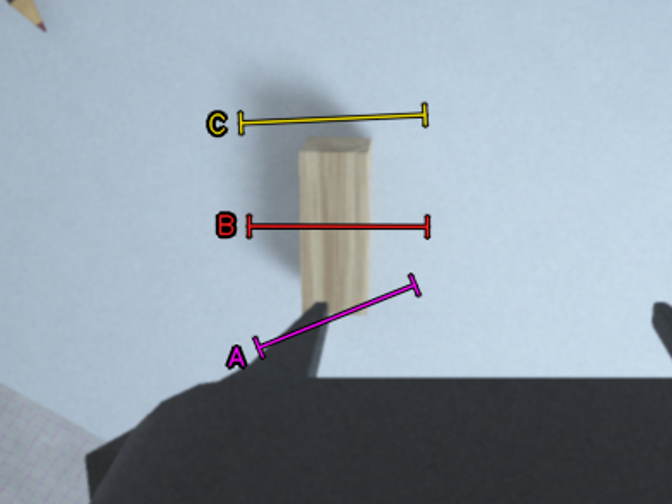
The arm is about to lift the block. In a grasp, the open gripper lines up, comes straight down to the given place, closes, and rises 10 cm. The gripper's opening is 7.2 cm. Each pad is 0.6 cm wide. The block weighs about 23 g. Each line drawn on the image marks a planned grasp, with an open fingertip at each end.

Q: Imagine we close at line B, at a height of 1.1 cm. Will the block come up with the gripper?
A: Yes.
